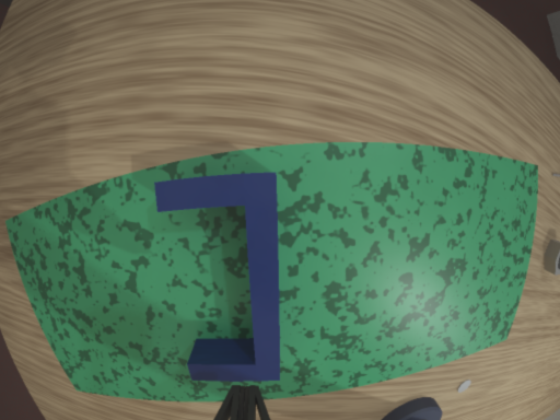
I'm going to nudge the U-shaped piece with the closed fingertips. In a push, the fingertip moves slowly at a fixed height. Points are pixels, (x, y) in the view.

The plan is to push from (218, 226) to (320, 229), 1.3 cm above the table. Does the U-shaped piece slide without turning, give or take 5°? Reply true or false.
false
